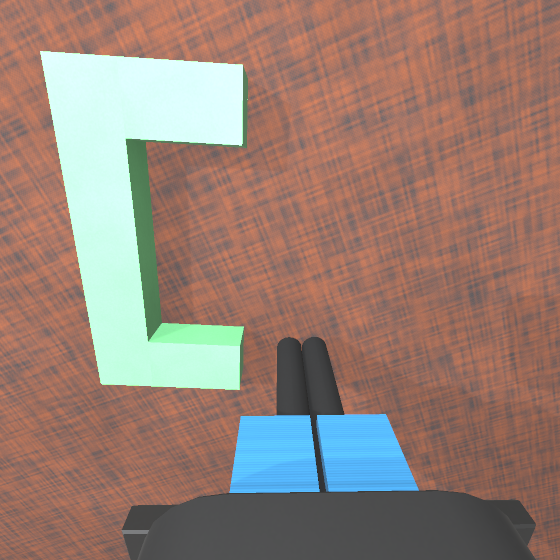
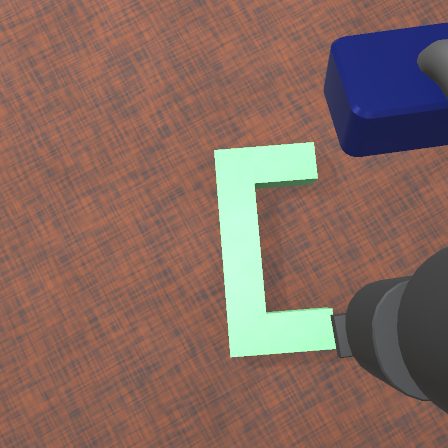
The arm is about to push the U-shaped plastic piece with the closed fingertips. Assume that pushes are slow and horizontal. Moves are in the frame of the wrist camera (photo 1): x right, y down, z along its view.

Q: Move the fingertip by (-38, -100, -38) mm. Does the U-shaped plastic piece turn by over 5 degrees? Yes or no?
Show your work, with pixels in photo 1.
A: The push goes from (301, 350) to (200, 92).
In photo 1, it goes mostly up.
The center of mass is at (147, 246).
The push's line passes right of the center of mass.
Pushing up, right of the center of mass, turns it counterclockwise.
Answer: Yes
